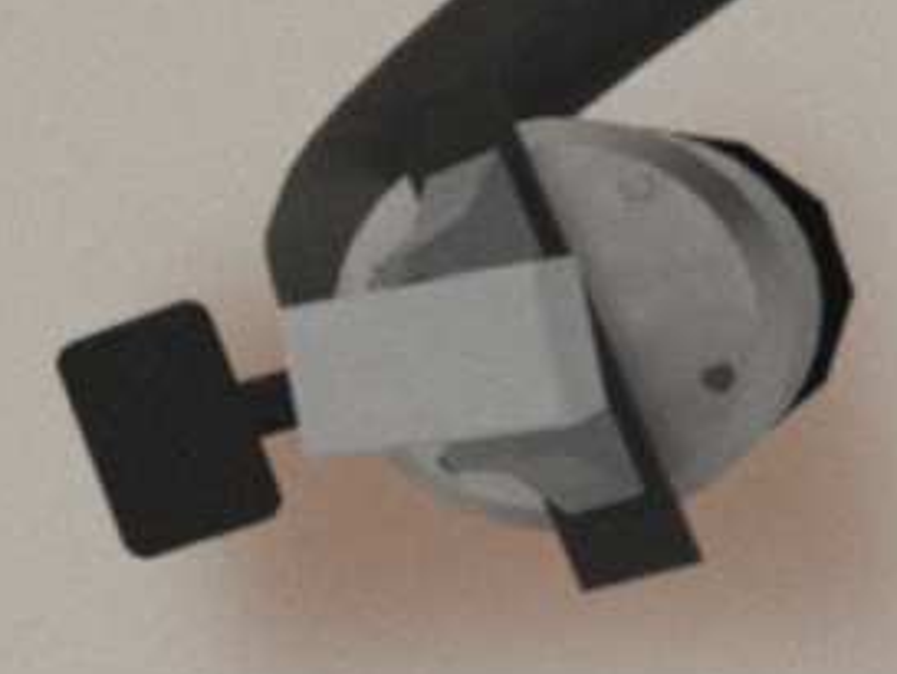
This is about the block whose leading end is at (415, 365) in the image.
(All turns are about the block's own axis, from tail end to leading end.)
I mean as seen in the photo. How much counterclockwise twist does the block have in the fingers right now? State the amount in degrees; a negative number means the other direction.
-11
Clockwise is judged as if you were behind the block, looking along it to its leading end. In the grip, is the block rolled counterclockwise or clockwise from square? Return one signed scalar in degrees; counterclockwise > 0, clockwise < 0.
11
